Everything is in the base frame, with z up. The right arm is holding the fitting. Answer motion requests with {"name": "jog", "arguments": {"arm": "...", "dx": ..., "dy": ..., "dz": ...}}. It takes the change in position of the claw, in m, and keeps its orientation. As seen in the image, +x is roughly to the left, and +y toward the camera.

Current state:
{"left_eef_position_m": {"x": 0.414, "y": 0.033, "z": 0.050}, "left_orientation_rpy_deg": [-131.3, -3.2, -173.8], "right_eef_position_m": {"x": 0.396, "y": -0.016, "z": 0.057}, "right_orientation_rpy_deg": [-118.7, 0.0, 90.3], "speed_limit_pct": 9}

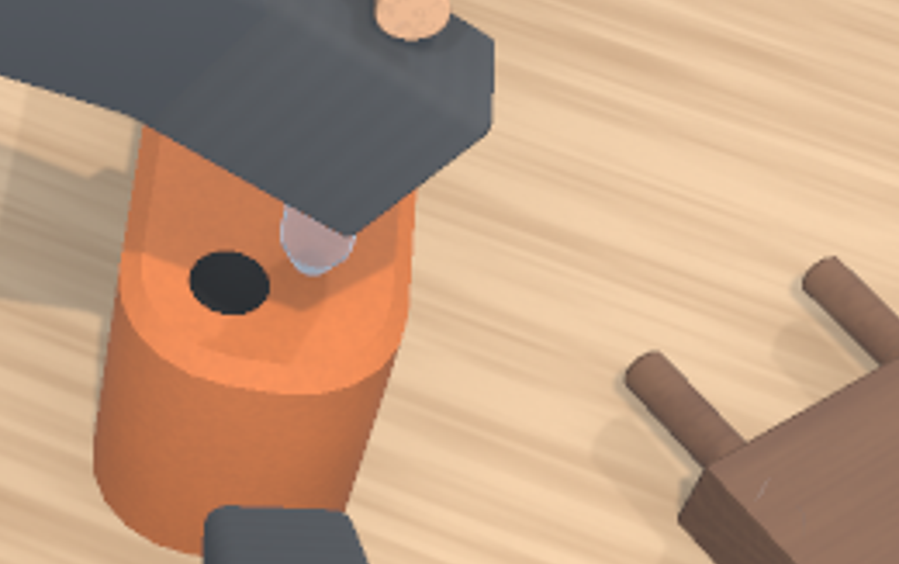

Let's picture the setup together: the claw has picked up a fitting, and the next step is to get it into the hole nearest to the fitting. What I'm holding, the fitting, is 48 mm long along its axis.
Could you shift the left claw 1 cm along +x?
{"name": "jog", "arguments": {"arm": "left", "dx": 0.010, "dy": 0.000, "dz": 0.000}}
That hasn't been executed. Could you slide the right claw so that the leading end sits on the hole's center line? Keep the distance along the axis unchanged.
{"name": "jog", "arguments": {"arm": "right", "dx": 0.006, "dy": 0.004, "dz": 0.000}}
